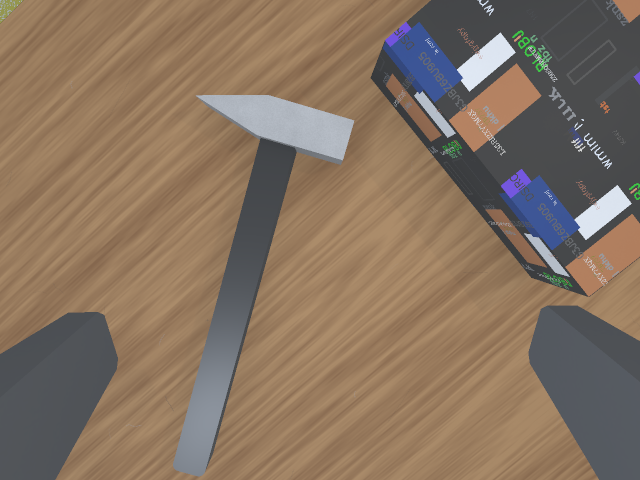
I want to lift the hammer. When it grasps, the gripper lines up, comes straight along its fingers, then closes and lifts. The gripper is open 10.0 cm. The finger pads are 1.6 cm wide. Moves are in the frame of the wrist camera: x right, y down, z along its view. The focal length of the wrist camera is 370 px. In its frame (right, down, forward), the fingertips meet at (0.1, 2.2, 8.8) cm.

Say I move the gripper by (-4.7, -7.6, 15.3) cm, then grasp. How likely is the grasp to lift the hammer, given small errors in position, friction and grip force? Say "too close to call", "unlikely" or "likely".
unlikely

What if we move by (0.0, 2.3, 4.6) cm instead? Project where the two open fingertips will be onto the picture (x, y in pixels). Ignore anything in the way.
(183, 367) and (459, 363)

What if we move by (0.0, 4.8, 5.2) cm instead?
(189, 427) and (454, 423)
